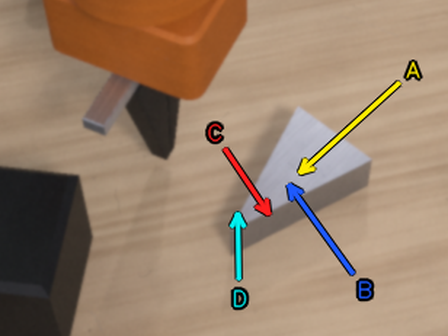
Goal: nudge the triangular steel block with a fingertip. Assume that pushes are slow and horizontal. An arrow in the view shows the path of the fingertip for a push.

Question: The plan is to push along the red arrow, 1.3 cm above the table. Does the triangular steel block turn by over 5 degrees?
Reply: Yes
